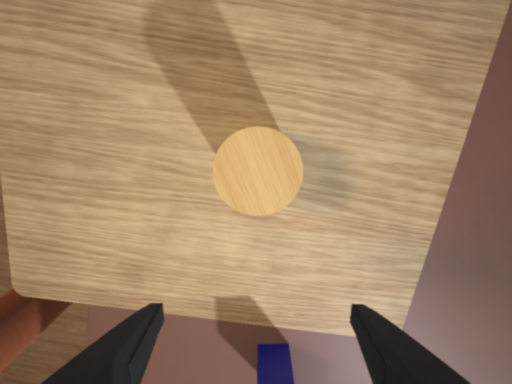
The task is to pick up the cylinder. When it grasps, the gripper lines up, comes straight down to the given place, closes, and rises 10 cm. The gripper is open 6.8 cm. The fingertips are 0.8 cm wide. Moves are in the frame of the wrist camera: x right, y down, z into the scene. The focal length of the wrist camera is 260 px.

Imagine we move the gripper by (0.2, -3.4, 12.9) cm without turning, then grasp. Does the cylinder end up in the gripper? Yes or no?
No
